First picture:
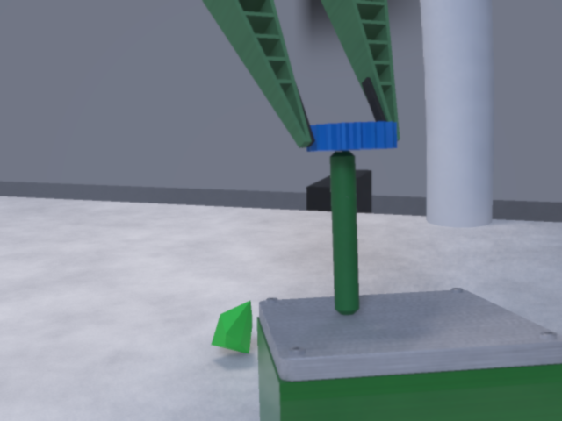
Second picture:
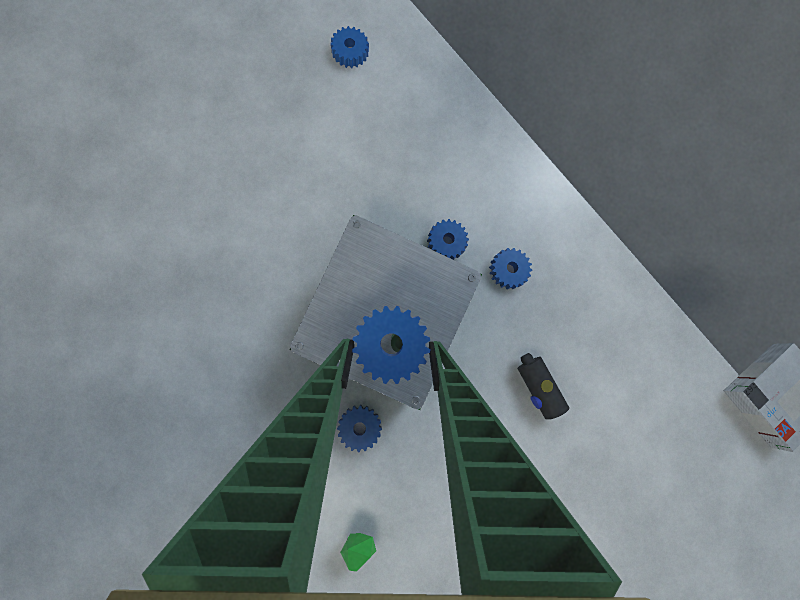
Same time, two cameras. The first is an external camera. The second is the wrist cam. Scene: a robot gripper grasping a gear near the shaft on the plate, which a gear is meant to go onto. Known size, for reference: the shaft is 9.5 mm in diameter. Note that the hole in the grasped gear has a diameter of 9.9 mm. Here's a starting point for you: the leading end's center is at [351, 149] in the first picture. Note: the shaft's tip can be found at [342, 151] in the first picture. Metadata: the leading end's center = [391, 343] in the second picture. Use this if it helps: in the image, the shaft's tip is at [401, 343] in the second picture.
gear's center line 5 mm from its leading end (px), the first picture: [351, 136]
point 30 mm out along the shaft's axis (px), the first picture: [339, 70]
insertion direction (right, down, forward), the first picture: [0.04, 1.00, 0.06]
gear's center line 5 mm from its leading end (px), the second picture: [391, 344]
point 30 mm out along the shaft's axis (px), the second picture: [402, 348]
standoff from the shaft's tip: 0.4 mm
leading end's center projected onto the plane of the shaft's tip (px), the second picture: [391, 343]
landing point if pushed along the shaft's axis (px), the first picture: [351, 150]
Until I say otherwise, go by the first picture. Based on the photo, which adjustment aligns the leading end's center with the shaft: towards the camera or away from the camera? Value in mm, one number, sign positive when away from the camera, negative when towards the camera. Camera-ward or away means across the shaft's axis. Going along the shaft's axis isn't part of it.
-2.5
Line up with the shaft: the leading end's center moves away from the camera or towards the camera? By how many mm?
2.5 mm towards
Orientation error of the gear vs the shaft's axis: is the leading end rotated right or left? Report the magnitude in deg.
0°
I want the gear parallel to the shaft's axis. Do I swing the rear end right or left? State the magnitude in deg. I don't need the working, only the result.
0°
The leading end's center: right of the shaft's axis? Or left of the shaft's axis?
right
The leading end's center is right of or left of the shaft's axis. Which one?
right
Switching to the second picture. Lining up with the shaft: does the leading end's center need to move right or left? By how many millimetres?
4.3 mm right
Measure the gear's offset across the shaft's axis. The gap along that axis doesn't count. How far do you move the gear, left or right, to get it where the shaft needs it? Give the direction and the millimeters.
4.3 mm right
